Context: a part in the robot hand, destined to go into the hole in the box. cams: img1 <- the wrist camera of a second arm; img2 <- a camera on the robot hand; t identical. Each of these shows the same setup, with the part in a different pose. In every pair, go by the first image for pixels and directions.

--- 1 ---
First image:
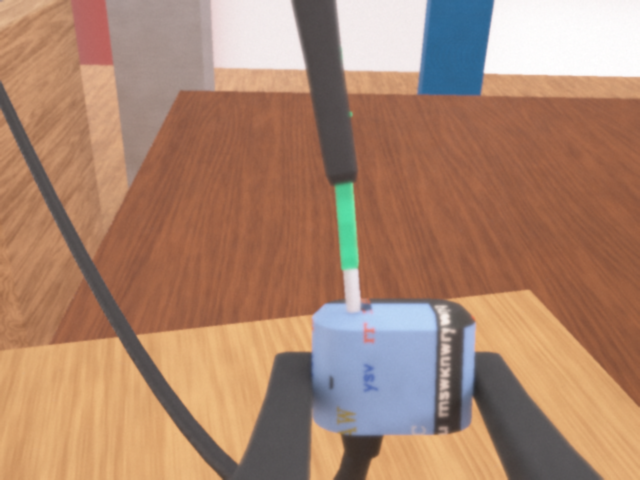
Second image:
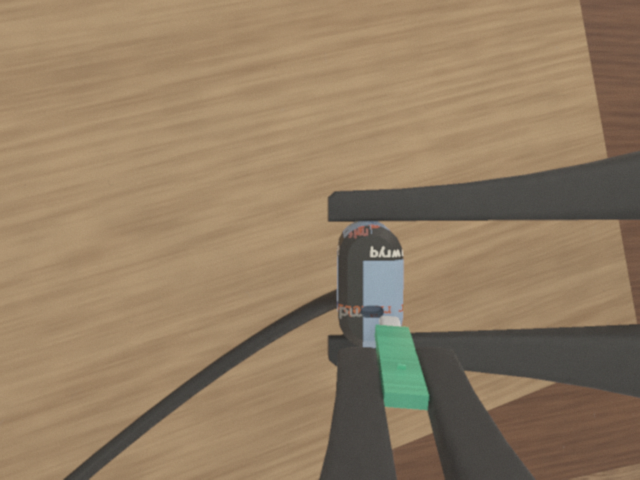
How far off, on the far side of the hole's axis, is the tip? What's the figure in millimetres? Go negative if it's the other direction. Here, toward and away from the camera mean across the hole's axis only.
-3.5

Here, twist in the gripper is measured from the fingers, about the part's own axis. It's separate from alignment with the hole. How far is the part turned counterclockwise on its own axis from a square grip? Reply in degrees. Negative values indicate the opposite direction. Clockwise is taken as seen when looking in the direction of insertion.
-4

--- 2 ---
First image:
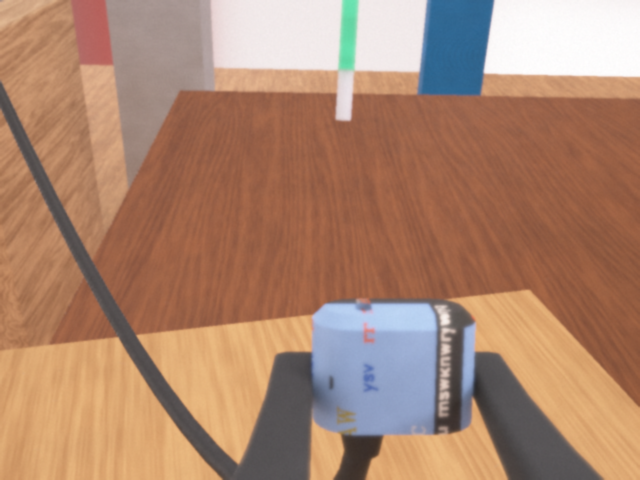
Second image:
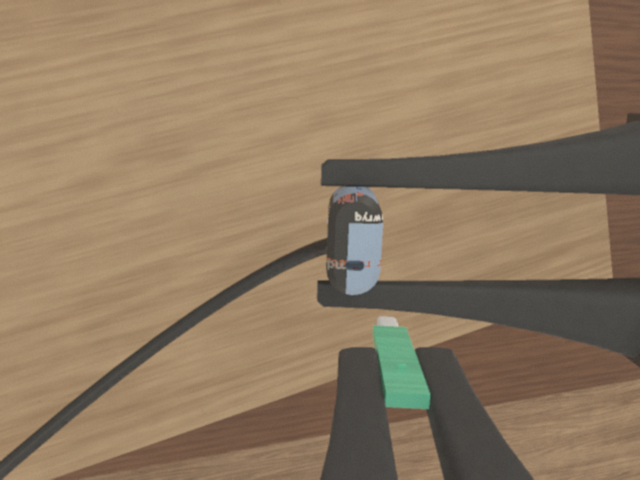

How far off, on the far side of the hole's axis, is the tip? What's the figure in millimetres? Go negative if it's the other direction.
-5.8

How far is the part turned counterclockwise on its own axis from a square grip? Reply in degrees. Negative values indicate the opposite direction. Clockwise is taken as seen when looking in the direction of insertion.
-3

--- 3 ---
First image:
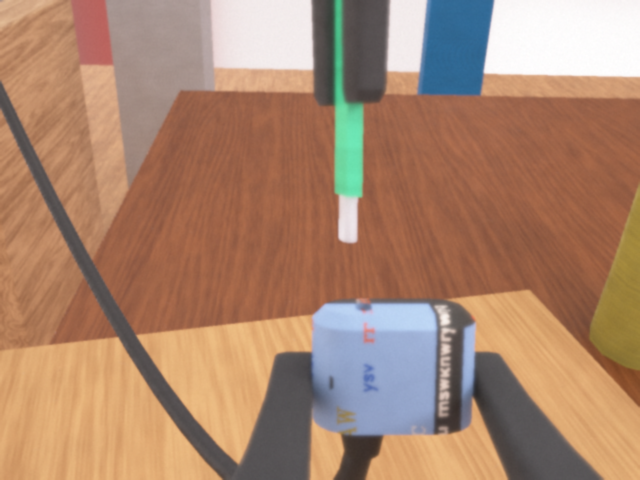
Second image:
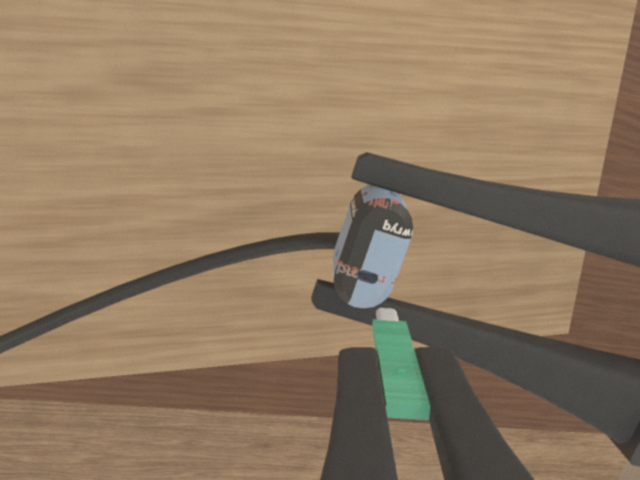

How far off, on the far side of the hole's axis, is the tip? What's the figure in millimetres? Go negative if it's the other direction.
-4.3

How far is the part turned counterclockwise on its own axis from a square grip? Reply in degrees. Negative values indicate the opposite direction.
-4

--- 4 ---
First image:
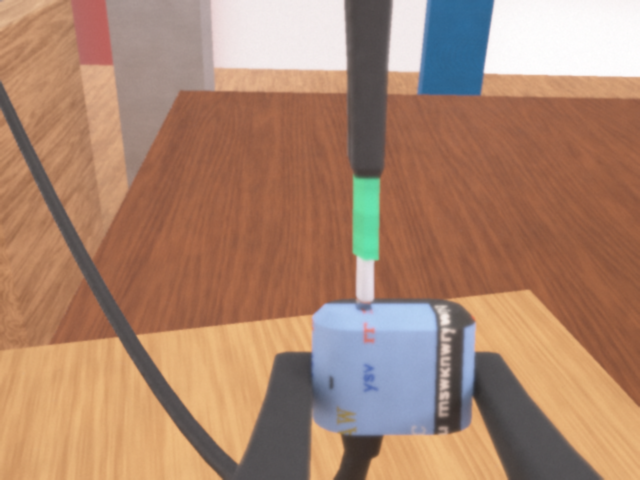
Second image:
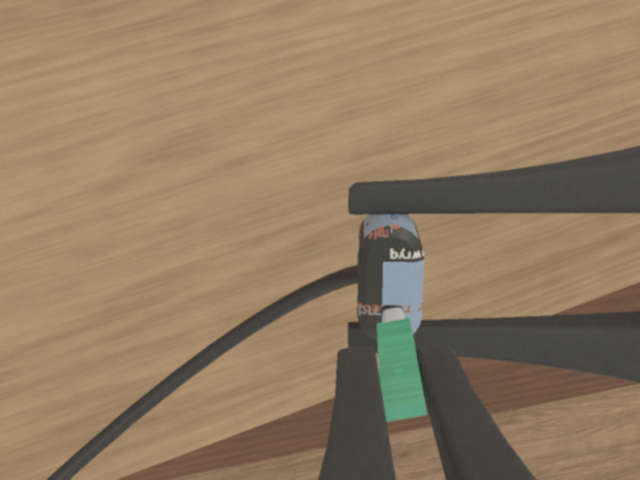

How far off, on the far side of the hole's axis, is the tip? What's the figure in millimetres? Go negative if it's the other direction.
-0.2

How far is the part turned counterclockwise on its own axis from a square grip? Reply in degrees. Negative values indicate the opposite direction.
12

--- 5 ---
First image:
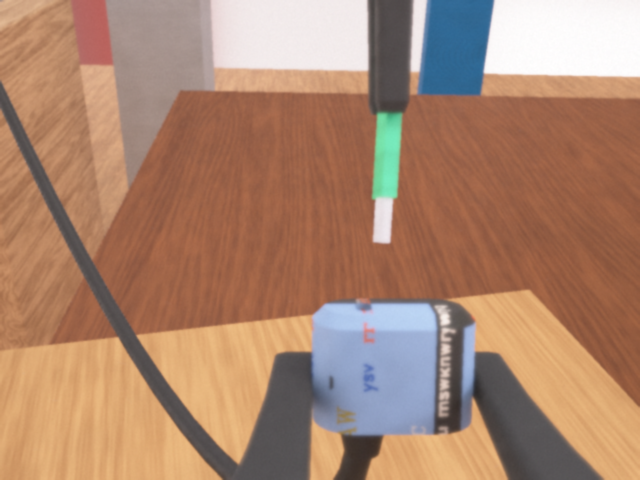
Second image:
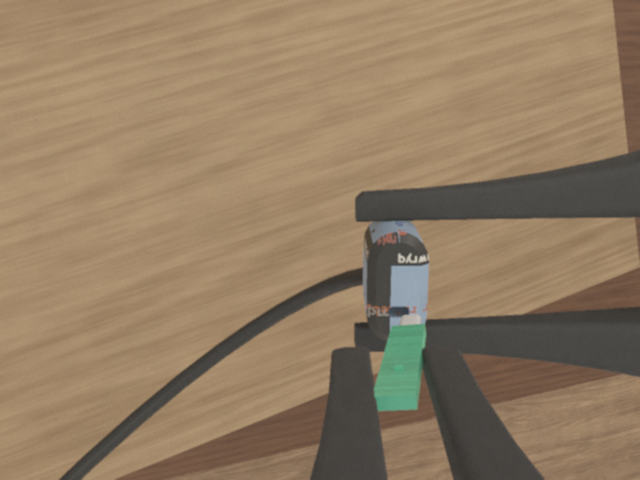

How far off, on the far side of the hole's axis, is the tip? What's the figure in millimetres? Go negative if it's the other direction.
-1.2

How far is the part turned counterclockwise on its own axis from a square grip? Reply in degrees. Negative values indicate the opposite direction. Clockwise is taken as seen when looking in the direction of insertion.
8

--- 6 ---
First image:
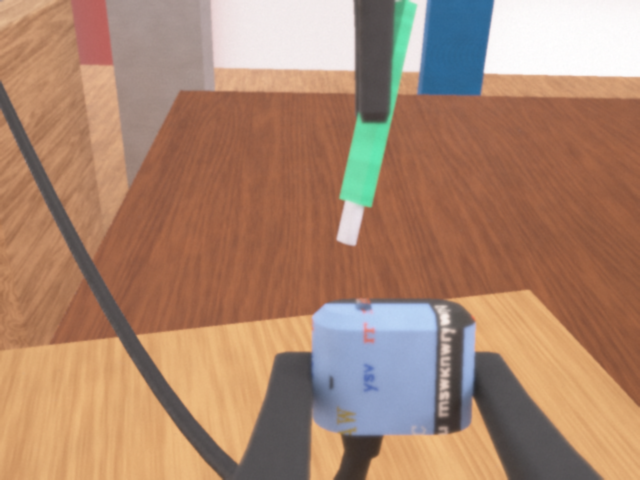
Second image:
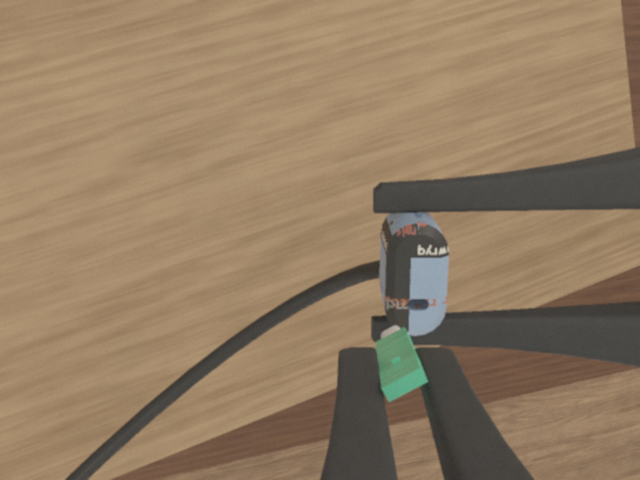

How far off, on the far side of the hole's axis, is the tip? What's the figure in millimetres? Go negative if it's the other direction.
6.5

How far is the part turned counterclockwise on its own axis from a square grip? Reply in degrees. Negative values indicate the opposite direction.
29
